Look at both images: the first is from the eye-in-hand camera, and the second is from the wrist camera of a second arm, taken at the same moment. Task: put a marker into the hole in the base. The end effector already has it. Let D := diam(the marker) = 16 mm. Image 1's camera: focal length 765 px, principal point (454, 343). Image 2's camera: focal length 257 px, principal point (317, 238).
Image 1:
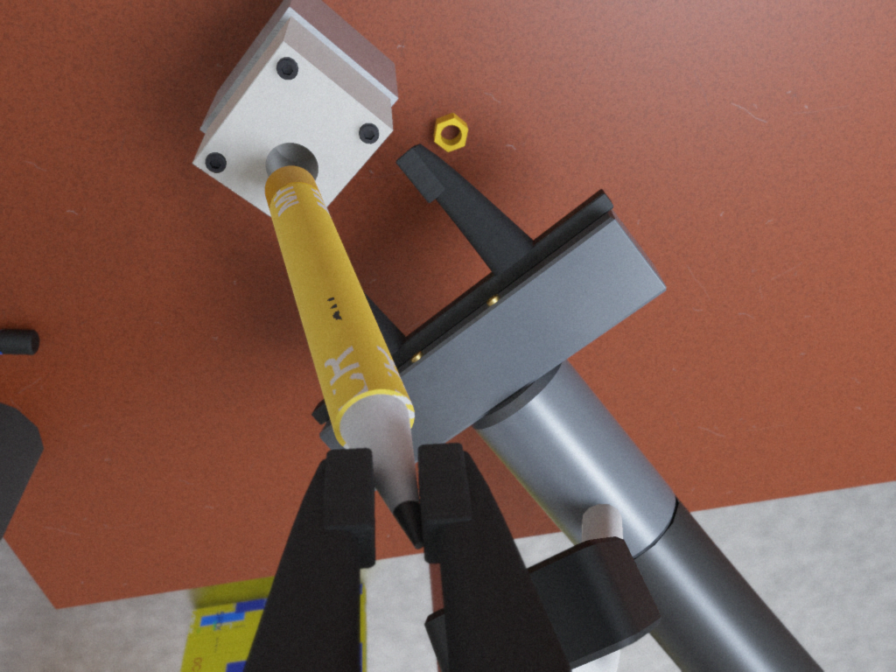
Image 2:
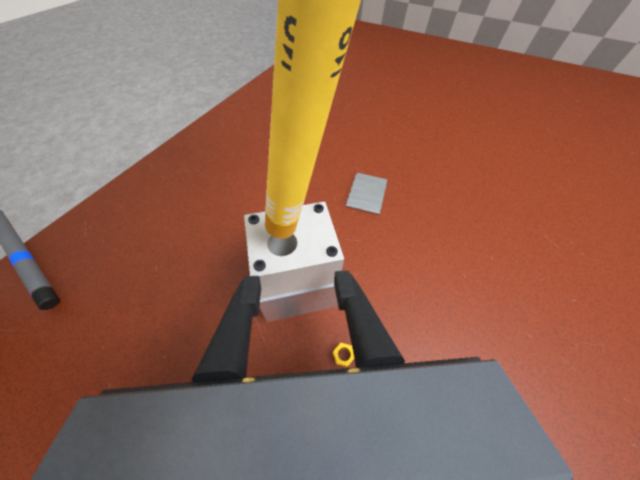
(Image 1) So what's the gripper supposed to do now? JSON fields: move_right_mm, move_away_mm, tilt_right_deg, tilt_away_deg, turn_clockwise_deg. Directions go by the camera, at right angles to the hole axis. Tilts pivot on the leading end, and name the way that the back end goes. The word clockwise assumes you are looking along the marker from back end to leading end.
{"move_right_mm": -0.7, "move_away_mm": 0.4, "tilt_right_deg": -12, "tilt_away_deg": 5, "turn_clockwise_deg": 0}
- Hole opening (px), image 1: (292, 167)
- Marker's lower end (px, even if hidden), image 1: (290, 189)
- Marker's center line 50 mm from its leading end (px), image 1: (317, 264)
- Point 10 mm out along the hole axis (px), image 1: (289, 180)
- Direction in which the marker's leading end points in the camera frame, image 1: [-0.31, -0.55, 0.78]
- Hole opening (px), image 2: (282, 243)
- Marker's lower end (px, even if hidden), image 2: (280, 225)
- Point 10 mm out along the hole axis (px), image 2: (280, 232)
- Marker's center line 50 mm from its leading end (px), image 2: (293, 151)
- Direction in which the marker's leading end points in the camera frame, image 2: [-0.21, 0.45, 0.87]
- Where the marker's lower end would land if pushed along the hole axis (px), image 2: (283, 243)
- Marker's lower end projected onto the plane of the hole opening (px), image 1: (294, 167)
